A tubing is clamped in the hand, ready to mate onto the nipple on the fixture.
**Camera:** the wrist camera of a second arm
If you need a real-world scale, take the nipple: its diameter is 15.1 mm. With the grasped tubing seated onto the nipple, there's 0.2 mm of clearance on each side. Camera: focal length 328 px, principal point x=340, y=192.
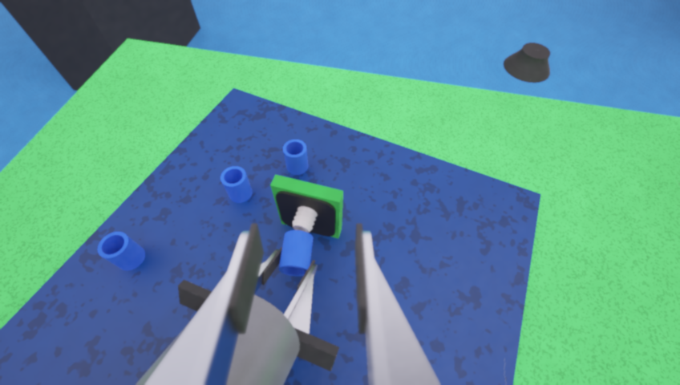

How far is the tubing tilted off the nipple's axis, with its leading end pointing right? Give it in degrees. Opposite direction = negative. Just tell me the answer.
-11
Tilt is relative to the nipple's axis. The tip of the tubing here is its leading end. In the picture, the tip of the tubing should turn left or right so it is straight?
right
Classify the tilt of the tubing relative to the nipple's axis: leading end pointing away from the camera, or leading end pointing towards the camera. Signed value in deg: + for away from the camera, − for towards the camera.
3
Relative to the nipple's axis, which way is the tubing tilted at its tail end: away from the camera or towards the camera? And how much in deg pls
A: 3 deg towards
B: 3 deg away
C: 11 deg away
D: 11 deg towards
A
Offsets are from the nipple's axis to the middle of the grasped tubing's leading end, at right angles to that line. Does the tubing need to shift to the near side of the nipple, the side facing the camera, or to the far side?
near
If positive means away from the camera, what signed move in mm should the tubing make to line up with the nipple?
-5.8 mm
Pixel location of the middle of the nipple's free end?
x=300, y=229
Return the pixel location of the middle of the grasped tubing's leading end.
x=298, y=236
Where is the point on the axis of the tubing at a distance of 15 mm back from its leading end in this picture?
x=296, y=255
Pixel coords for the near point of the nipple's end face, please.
x=302, y=226
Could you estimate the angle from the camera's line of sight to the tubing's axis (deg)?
65
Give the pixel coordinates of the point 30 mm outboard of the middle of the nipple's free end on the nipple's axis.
x=286, y=267
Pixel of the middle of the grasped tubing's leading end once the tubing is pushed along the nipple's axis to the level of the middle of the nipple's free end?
x=300, y=232
